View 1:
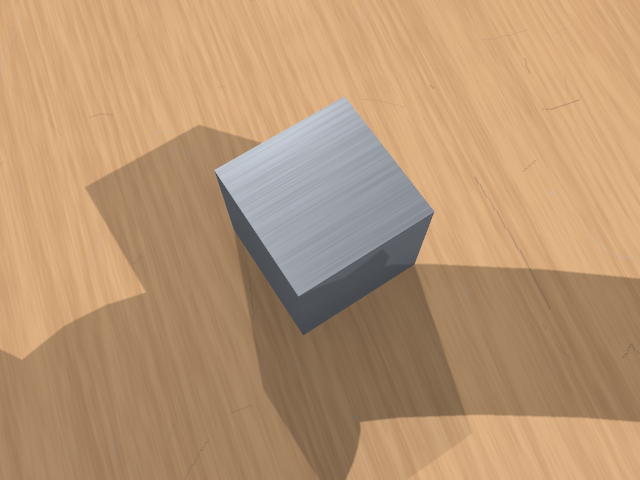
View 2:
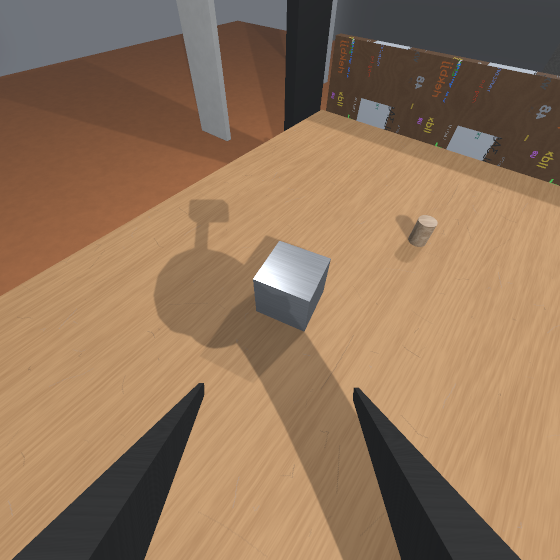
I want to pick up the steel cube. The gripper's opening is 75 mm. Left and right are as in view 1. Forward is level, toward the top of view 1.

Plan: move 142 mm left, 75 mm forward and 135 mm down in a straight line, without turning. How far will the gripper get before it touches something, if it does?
About 136 mm
